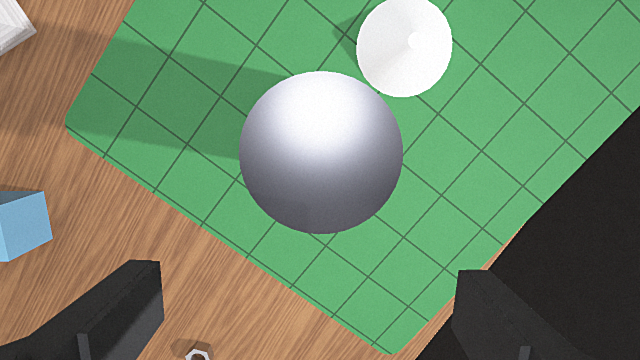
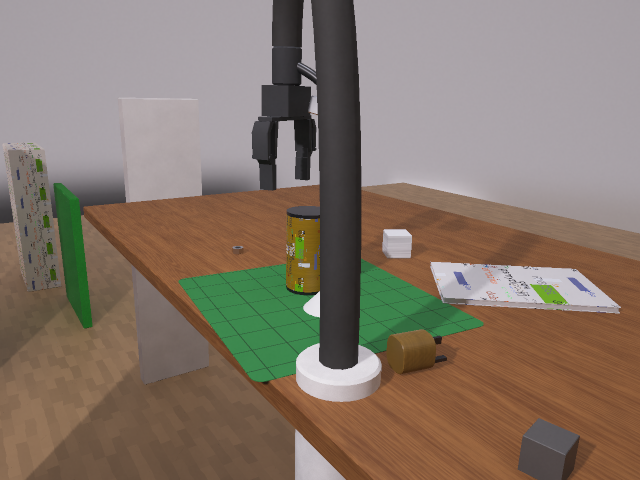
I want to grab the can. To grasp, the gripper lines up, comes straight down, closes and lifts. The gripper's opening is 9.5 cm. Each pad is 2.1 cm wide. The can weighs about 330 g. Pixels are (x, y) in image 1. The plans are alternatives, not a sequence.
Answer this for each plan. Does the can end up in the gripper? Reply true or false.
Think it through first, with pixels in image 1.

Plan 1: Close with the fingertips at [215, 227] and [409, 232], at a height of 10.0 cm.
Way in: clear.
The fingers overlap it by 2.2 cm from their tips.
They meet a corner or a slope.
That's too steep for friction to hold.
Answer: false

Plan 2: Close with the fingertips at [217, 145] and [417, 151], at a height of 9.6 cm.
Way in: clear.
The fingers overlap it by 2.6 cm from their tips.
Width at the pads: 6.5 cm
Once gripped, the pads press on it head-on.
Weight: about 330 g
Center of mass: [320, 140], 0.1 cm horizontally from the middle of where it's gripped
The pads can hold that.
Answer: true

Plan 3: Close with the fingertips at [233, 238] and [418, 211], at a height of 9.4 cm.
Way in: clear.
The fingers overlap it by 2.8 cm from their tips.
They meet a corner or a slope.
That's too steep for friction to hold.
Answer: false
